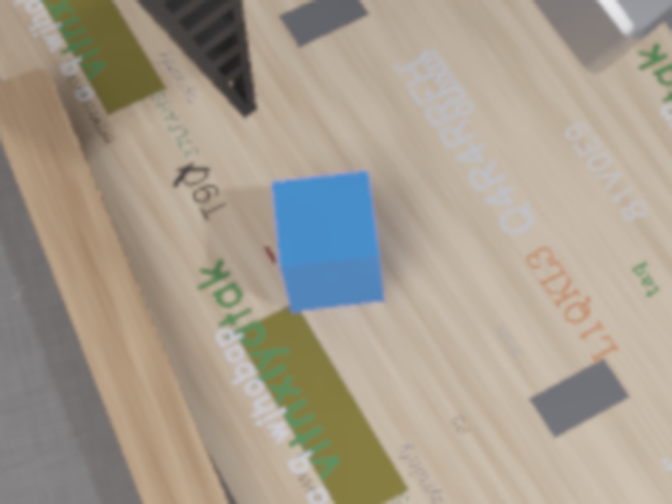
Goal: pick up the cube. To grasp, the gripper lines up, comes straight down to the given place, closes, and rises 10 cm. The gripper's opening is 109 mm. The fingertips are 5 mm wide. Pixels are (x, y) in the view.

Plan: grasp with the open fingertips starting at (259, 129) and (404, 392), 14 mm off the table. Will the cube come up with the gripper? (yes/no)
yes
